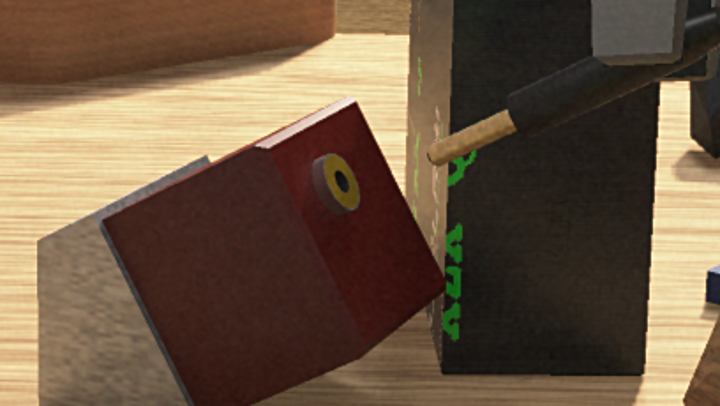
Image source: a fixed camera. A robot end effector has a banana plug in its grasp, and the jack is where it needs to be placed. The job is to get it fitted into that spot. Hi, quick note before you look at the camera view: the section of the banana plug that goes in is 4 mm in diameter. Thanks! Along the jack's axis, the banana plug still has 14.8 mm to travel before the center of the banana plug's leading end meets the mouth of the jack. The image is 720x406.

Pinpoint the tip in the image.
(431, 157)

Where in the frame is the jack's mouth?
(341, 181)

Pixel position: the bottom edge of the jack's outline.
(346, 192)

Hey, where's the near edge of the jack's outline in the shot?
(336, 184)

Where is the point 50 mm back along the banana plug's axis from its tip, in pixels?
(685, 39)

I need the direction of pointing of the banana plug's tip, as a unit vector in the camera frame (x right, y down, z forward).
[-0.81, 0.39, 0.43]

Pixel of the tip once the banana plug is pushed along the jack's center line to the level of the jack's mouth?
(361, 190)

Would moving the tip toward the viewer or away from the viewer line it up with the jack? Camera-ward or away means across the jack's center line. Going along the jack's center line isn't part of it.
Toward

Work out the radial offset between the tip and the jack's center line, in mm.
6 mm
